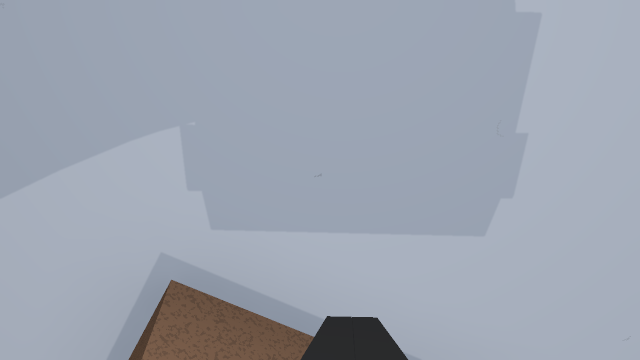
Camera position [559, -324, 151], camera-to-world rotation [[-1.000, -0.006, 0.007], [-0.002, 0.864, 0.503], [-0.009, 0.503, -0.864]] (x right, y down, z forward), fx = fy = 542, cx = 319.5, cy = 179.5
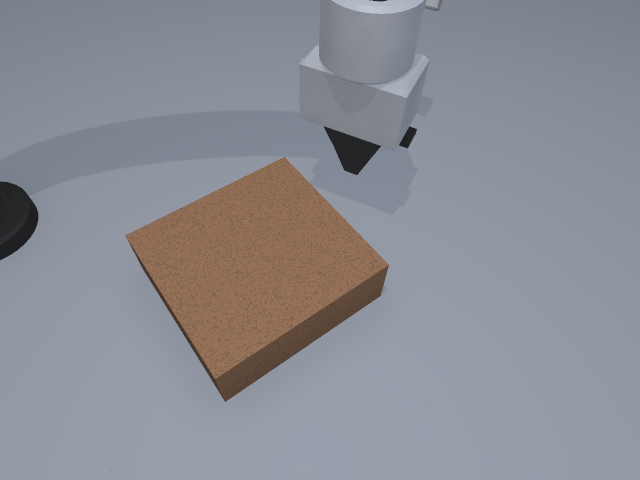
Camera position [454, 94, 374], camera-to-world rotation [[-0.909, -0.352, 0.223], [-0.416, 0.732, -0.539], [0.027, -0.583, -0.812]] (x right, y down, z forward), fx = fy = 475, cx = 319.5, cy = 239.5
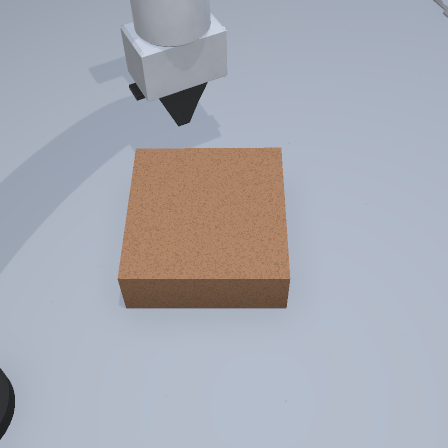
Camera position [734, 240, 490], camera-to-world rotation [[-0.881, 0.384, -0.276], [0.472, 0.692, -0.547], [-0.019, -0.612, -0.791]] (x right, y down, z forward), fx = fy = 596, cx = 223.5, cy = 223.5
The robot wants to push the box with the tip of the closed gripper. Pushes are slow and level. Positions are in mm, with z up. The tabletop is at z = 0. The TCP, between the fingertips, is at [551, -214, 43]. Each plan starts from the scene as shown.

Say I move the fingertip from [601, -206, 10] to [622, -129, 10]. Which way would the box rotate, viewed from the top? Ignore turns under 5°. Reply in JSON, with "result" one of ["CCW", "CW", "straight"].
{"result": "CCW"}

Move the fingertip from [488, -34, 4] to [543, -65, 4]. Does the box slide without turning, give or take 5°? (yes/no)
yes

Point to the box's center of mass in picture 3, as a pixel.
[207, 224]
